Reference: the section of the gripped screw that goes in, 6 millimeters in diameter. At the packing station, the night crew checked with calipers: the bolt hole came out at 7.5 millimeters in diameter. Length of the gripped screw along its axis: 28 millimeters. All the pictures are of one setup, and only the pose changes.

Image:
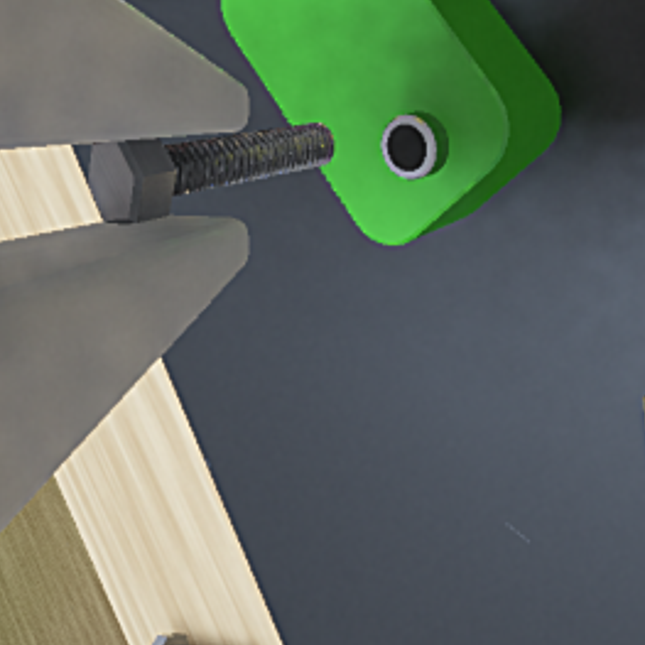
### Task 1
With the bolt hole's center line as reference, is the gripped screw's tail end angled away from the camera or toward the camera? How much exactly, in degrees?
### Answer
8° away
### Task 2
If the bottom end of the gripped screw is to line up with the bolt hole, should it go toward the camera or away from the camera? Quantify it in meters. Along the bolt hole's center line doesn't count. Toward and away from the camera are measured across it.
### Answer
0.0009 m away
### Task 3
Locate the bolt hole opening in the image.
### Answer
[406, 147]

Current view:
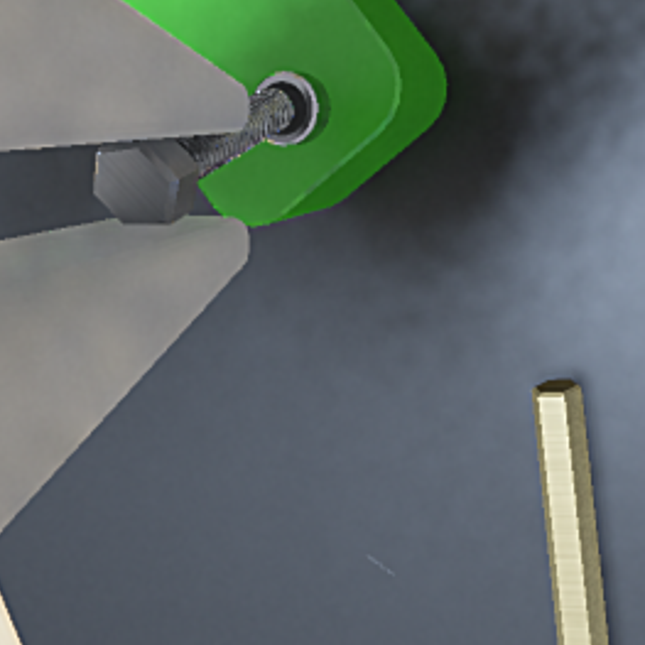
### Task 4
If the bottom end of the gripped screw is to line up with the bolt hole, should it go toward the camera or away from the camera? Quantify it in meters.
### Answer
0.0003 m away
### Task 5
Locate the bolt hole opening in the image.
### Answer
[281, 108]
